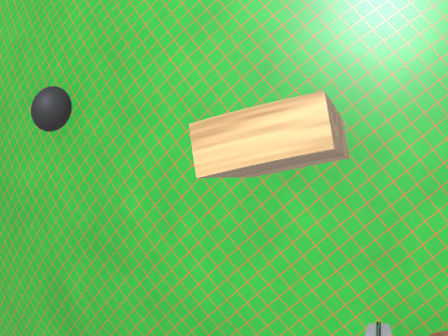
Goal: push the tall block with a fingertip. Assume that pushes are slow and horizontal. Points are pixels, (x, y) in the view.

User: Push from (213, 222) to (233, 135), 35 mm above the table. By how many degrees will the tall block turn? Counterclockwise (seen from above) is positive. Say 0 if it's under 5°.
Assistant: -32
